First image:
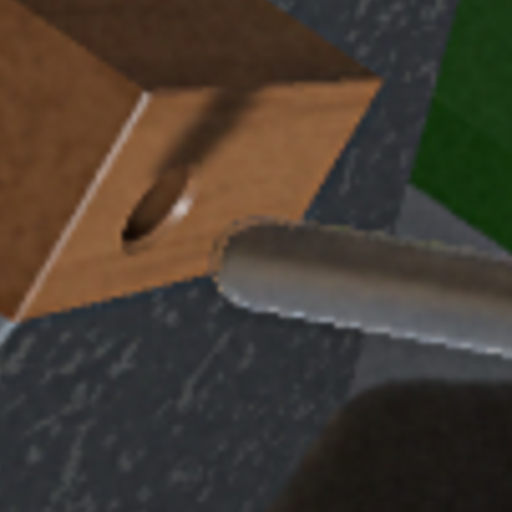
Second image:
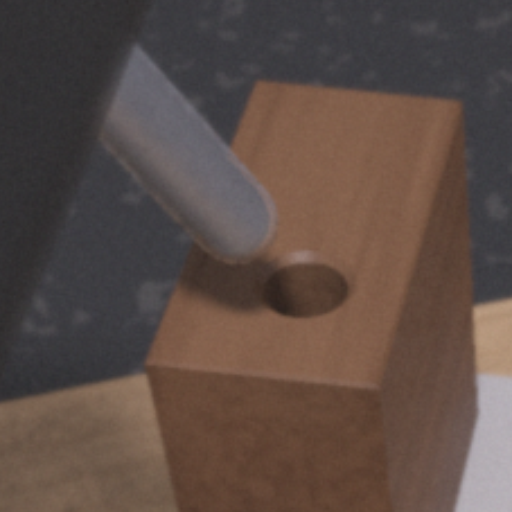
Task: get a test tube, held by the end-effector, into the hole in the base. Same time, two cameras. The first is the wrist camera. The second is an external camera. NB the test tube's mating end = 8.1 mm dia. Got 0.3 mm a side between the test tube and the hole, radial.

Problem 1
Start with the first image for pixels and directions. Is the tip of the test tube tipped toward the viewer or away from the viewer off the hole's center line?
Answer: Away

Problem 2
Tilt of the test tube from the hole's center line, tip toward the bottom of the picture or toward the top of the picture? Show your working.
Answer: Tip at (221, 255)
20 mm back along its center line: (419, 289)
If it were straight, that would be at (406, 384)
The difference has a component of 84.0 px toward the top of the picture
At about 12.15 px/mm, that's 84.0 / 12.15 = 6.9 mm
Its back end leans asin(6.9 / 20) = 20° that way, so its tip points toward the bottom of the picture
Answer: Down

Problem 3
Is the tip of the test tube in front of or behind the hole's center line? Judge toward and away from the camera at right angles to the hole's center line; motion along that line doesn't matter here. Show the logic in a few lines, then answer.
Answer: The first image: tip at (221, 255), hole at (162, 208)
The second image: tip at (259, 246), hole at (304, 283)
Let g be the gap along the axis, d the offset away from the first image's camera, and s the offset downward in the first image
s ≈ 0.4 mm
In the first image it looks 6.3 mm out along the axis: 0.93 g + 0.37 d = 6.3
In the second image it looks -3.7 mm across the axis (right is positive): 0.64 d + 0.77 s = -3.7
Solving: g = 9.3 mm, d = -6.3 mm
Answer: In front
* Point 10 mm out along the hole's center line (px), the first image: (250, 269)
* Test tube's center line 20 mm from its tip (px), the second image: (126, 102)
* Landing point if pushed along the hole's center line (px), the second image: (271, 321)
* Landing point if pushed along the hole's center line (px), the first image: (136, 195)

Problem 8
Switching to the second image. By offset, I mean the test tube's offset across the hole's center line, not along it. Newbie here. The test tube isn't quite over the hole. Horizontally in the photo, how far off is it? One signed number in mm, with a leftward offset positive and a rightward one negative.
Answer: +3.8 mm

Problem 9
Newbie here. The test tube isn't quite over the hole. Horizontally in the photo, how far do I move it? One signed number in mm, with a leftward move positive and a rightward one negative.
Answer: -3.8 mm
